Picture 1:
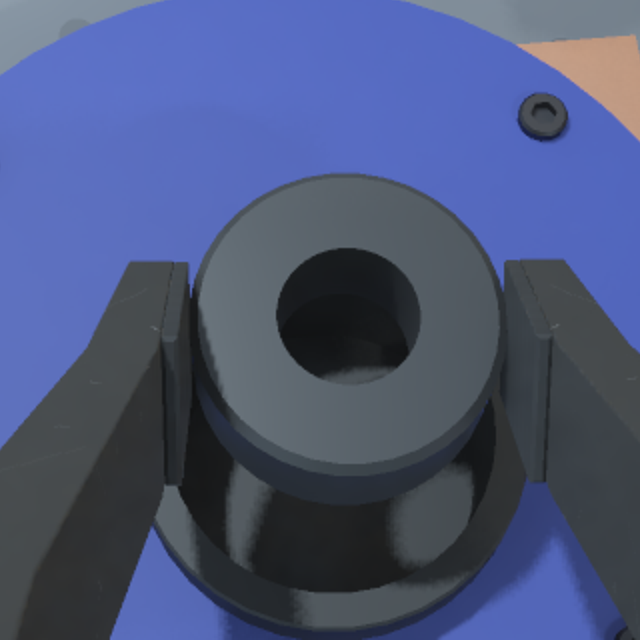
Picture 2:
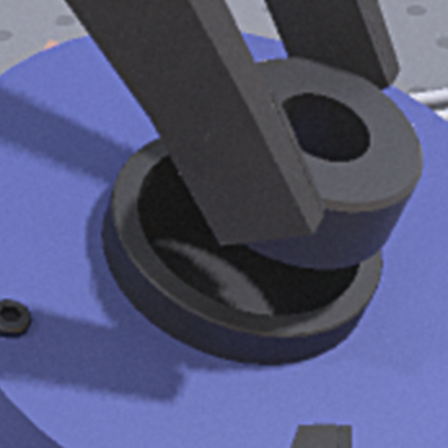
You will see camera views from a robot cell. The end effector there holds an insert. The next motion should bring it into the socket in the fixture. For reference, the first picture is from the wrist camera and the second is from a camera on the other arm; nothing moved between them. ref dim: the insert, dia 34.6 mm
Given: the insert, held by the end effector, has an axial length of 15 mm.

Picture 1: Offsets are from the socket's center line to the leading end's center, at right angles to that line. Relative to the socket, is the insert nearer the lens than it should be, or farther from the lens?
Farther
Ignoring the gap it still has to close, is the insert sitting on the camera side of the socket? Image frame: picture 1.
No
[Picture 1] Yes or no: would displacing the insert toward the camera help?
Yes
